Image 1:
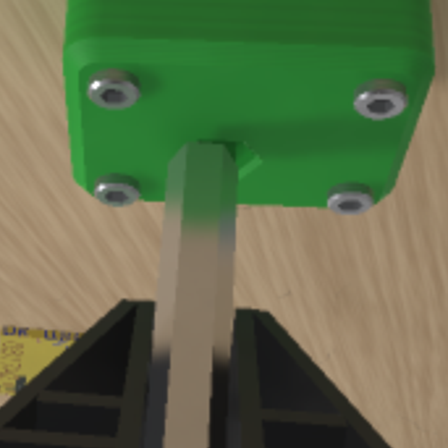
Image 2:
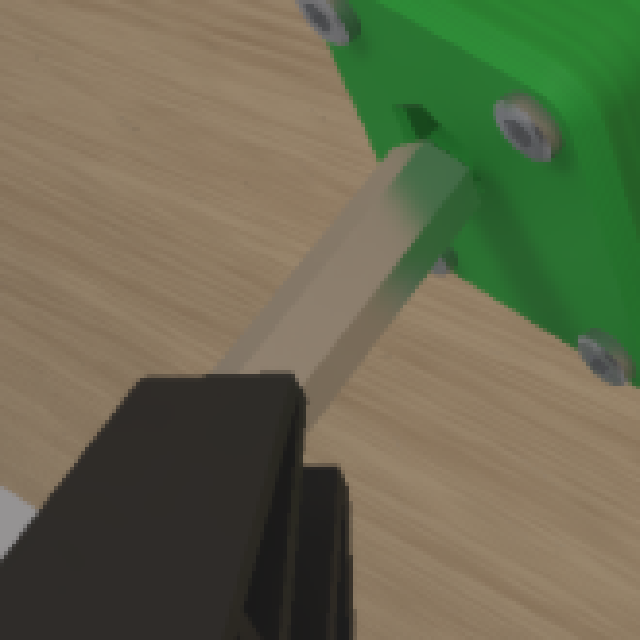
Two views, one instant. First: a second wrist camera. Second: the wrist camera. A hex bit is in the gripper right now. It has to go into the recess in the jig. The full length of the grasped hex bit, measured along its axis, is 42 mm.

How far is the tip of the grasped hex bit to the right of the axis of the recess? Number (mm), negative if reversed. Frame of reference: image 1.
-1.8

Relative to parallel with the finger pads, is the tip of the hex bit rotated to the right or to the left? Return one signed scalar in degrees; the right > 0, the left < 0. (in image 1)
0

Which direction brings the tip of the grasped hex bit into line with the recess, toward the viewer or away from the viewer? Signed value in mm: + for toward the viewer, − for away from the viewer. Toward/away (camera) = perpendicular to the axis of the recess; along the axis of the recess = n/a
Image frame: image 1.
-3.9

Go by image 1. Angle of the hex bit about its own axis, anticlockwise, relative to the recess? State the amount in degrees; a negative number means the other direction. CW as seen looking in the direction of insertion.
-1

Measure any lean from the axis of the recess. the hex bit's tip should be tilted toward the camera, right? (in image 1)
yes

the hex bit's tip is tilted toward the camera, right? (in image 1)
no
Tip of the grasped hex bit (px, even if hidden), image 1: [203, 162]
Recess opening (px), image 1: [219, 160]
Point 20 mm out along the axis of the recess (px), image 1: [216, 322]
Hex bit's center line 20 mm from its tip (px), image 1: [194, 300]
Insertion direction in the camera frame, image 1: [0.04, -0.89, 0.45]
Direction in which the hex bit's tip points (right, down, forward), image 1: [0.08, -0.73, 0.68]
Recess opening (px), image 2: [437, 148]
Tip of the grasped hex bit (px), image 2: [440, 171]
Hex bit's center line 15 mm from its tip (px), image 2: [334, 307]
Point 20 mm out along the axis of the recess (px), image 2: [243, 308]
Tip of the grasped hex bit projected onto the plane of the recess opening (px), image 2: [464, 151]
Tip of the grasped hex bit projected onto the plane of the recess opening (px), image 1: [204, 142]
